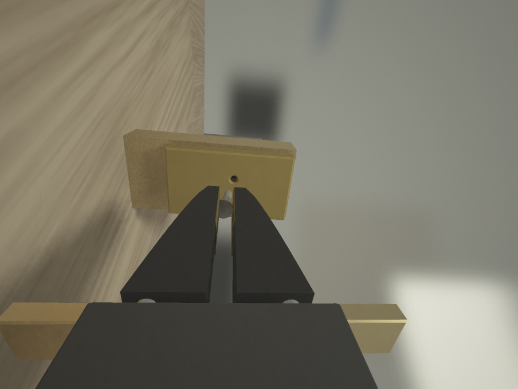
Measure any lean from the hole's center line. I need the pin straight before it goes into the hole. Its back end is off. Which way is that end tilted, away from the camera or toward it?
Toward the camera.

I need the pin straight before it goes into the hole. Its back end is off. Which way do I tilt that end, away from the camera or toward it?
Away from the camera.

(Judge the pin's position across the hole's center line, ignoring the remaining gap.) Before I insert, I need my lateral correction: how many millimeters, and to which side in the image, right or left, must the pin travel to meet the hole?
1.9 mm, right

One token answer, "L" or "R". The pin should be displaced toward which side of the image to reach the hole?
R

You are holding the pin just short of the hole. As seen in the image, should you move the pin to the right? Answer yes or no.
Yes

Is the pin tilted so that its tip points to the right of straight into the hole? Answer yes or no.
yes

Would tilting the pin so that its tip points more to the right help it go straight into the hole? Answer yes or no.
no

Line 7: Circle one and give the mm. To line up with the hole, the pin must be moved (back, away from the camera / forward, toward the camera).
Back, away from the camera, 5.1 mm

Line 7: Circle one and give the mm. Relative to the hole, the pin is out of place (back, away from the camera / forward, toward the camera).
Forward, toward the camera, 5.1 mm
